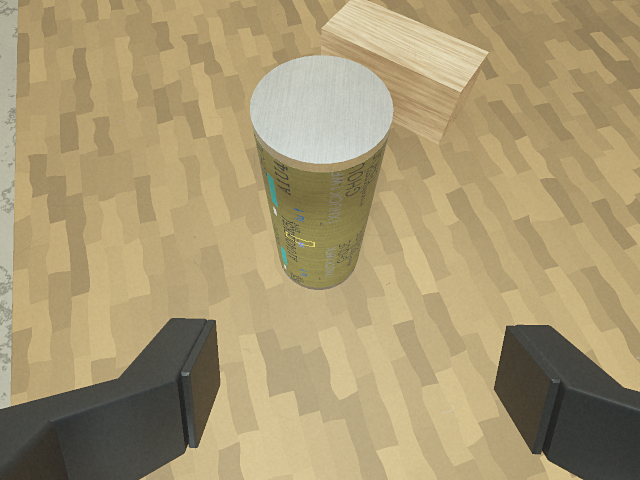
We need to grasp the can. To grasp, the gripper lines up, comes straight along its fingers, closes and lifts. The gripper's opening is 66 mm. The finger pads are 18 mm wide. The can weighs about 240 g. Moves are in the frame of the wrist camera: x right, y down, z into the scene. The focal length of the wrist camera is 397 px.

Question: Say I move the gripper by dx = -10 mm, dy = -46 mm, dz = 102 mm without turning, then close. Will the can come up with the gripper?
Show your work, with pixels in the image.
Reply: Open fingertips: [252, 200] and [386, 203]
Their height above the table: 77 mm
Way in: clear.
The fingers overlap it by 37 mm from their tips.
Width at the pads: 52 mm
Once gripped, the pads press on it head-on.
Weight: about 240 g
Center of mass: [319, 200]
The pads can hold that.
Answer: Yes.

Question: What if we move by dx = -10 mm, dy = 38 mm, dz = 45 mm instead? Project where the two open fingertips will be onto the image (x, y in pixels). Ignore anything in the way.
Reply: [222, 424] and [411, 428]

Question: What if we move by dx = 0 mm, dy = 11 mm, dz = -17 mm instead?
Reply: [196, 436] and [538, 443]

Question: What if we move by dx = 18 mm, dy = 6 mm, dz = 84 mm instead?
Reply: [306, 313] and [454, 316]

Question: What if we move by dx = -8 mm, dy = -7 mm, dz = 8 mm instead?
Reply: [194, 314] and [453, 319]

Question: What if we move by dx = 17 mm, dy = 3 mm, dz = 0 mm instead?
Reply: [292, 366] and [572, 371]

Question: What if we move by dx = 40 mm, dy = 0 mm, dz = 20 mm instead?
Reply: [378, 332] and [608, 336]

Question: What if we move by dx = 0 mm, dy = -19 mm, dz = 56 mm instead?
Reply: [256, 259] and [432, 263]
